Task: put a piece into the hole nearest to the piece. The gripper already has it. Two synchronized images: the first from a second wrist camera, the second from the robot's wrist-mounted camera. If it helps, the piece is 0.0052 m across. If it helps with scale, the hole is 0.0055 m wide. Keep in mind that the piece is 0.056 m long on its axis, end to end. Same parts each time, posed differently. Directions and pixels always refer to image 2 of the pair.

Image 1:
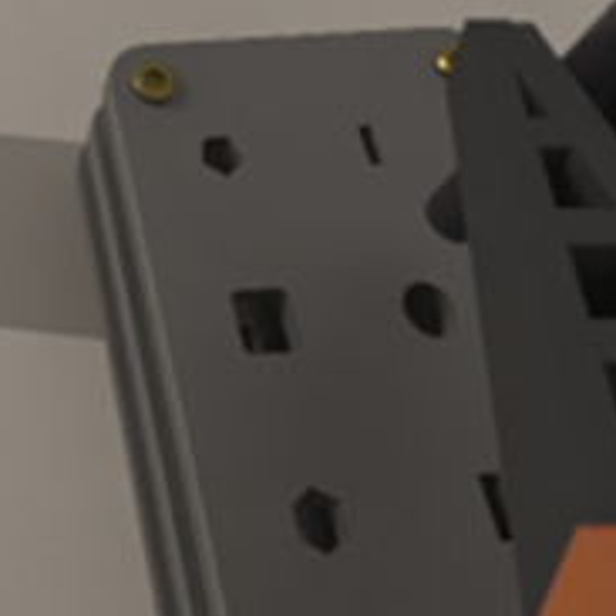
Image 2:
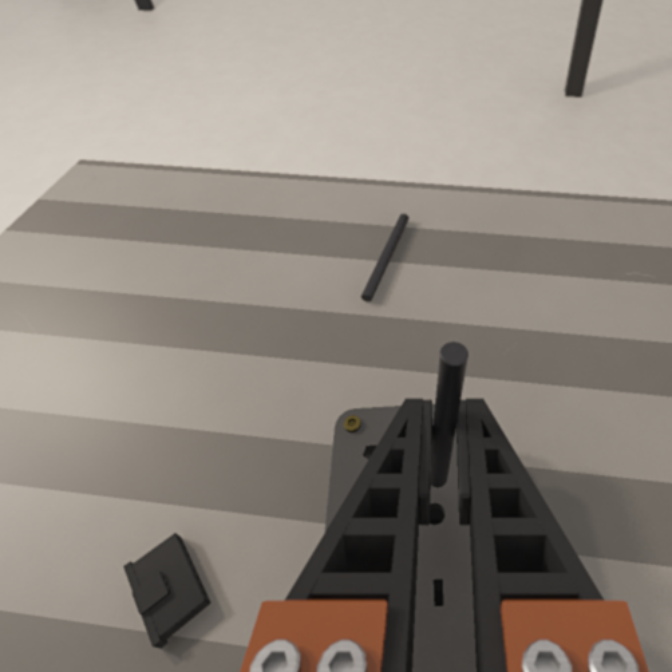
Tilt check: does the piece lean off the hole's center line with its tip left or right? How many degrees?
left, 4 degrees
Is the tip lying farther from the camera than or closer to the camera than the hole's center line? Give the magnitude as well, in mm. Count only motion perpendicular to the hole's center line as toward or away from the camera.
farther, 6 mm
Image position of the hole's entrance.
(434, 513)
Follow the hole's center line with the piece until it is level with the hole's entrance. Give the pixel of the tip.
(437, 490)

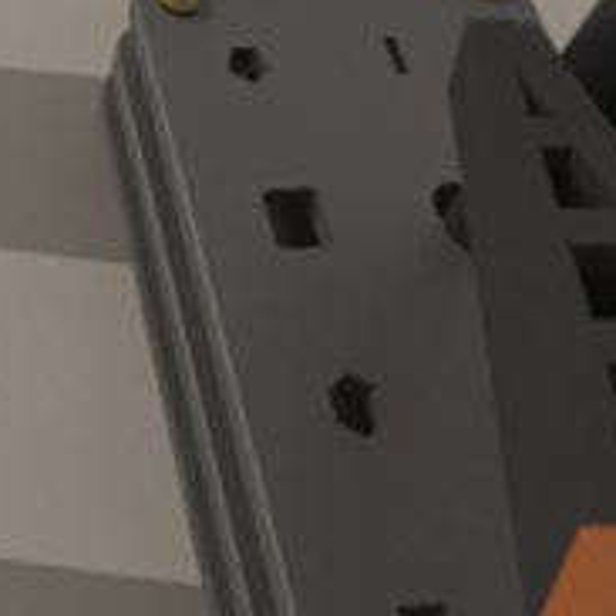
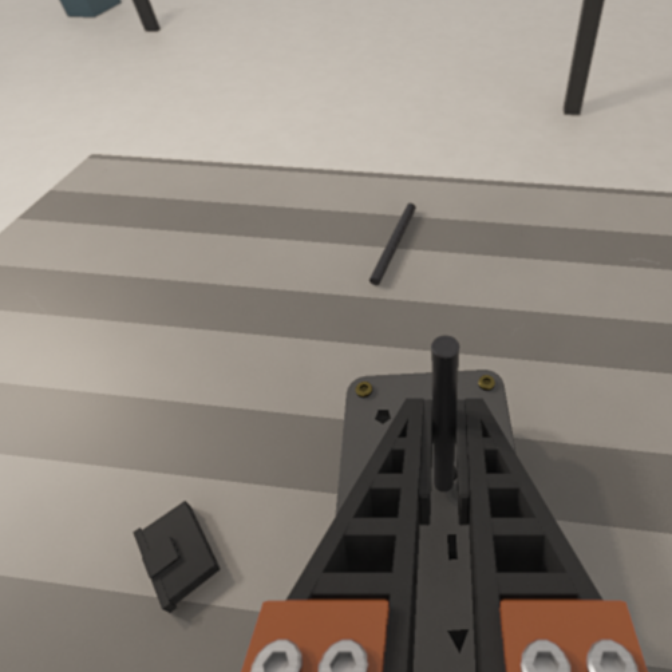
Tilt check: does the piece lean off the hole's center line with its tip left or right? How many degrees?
0 degrees
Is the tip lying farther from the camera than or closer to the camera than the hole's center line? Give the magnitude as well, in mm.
closer, 3 mm
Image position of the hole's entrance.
(447, 473)
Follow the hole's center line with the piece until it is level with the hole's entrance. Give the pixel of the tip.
(443, 486)
